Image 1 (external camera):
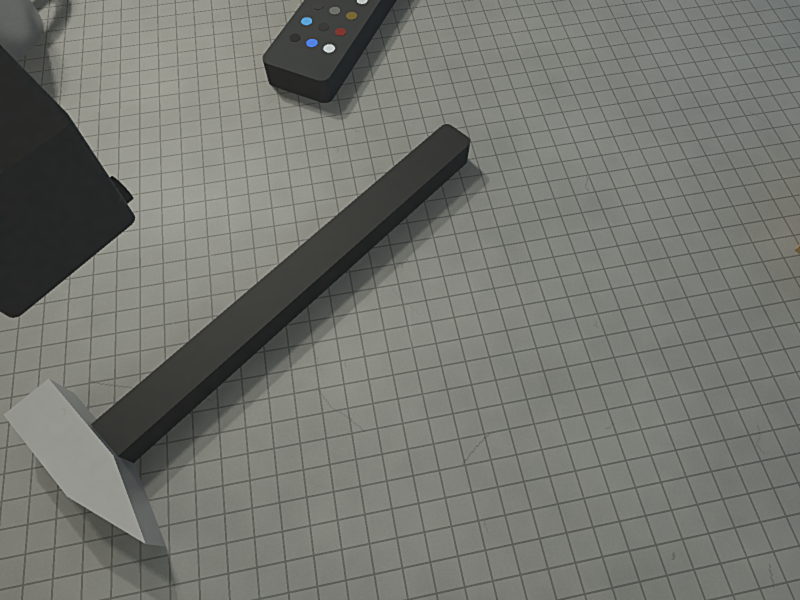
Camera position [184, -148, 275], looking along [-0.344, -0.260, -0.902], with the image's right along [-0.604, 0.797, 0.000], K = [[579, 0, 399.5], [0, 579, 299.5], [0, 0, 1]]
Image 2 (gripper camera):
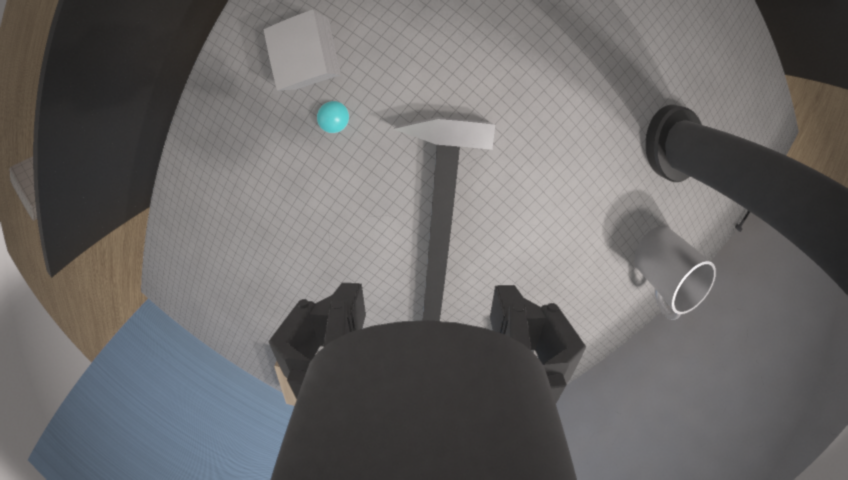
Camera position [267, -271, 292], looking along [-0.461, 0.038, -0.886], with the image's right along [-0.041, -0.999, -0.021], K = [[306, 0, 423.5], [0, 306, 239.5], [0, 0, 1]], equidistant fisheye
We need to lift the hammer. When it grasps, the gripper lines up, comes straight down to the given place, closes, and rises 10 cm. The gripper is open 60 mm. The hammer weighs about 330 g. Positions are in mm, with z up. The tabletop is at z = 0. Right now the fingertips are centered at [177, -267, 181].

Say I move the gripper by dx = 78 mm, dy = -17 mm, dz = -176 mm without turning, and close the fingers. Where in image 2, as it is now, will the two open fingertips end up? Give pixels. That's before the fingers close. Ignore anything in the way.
[412, 104] and [478, 105]

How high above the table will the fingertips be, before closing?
5 mm

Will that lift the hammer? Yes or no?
No

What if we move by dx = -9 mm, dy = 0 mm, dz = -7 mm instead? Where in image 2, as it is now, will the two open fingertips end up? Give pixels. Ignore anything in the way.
[369, 304] and [488, 305]

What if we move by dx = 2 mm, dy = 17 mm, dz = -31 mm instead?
[344, 262] and [452, 264]

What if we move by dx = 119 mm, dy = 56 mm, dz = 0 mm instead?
[207, 55] and [341, 25]

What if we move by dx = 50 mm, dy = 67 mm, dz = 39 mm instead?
[160, 248] and [292, 253]
